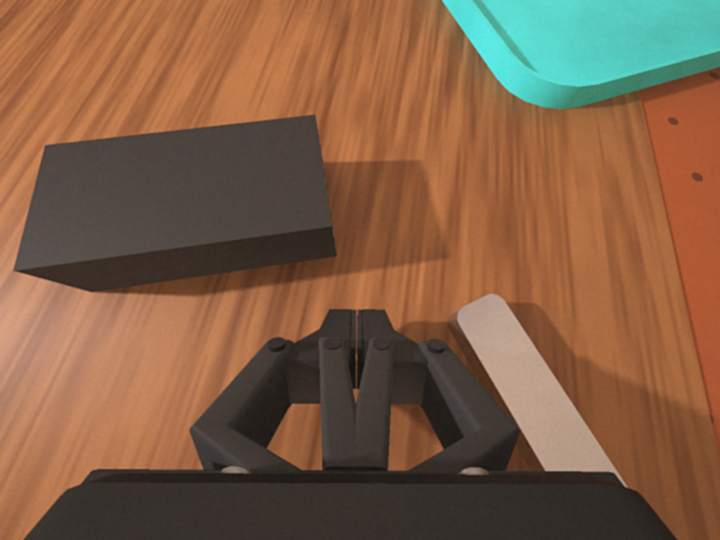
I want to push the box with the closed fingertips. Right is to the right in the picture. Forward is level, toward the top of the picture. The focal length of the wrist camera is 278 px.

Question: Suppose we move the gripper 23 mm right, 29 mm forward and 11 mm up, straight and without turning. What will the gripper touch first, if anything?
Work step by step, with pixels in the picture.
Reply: Path of the gripper's tip: (356, 328) to (421, 241)
Height above the table: 13 mm to 24 mm
Nothing is in the way.
Answer: Nothing

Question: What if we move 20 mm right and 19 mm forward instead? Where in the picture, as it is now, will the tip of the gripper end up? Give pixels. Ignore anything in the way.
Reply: (408, 278)

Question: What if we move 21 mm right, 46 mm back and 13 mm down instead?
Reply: (415, 466)

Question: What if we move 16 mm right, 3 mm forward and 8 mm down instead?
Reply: (397, 324)
